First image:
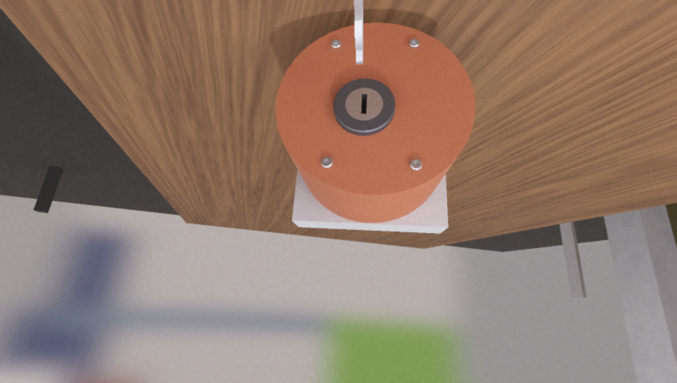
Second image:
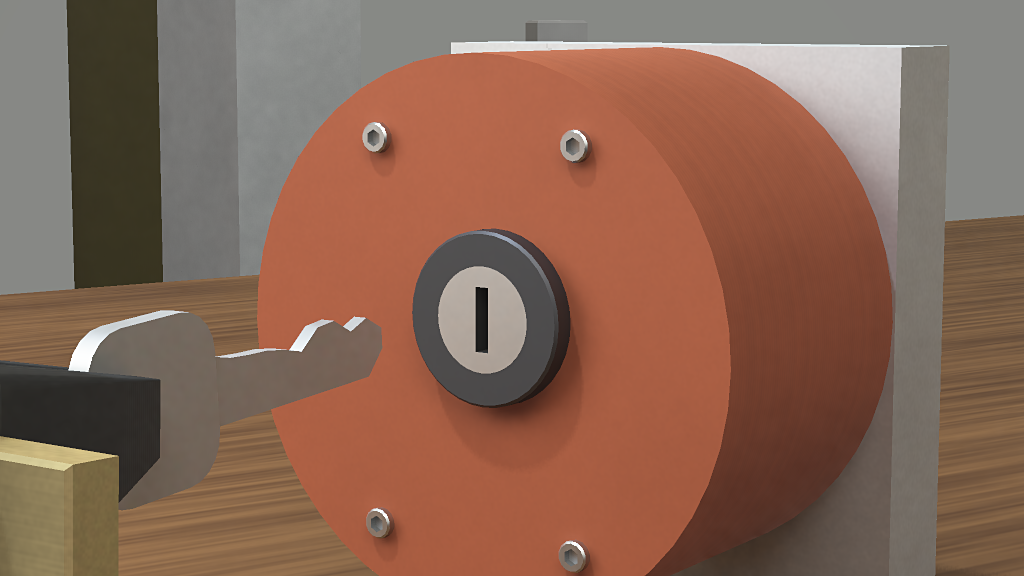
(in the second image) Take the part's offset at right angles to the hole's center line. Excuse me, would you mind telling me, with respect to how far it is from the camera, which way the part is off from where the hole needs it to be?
Too near the camera
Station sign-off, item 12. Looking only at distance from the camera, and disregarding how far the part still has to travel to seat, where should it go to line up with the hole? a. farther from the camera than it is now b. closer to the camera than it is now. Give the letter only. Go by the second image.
a
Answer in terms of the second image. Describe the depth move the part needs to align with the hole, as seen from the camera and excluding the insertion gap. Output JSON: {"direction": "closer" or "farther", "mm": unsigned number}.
{"direction": "farther", "mm": 1}
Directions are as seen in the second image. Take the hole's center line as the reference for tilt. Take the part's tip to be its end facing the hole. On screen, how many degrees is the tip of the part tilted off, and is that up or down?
4°, up
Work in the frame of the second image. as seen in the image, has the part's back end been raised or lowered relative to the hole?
it's been lowered.
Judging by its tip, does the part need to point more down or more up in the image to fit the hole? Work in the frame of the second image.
down
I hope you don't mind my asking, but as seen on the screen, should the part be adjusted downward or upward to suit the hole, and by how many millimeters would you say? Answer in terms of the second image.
Downward, 1 mm
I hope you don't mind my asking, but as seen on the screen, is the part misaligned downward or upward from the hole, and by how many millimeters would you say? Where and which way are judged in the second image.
Upward, 1 mm
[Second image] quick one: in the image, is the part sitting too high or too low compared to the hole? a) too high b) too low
a
